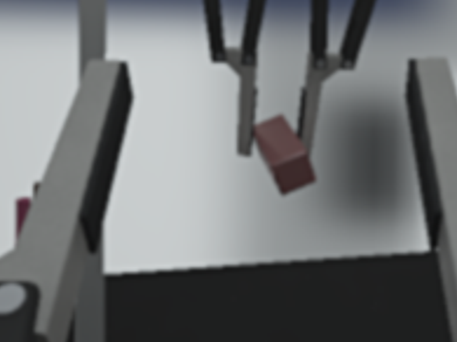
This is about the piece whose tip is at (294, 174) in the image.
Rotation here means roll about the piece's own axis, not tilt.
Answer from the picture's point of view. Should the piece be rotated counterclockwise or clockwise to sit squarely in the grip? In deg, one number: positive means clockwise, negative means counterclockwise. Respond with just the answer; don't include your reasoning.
23.2
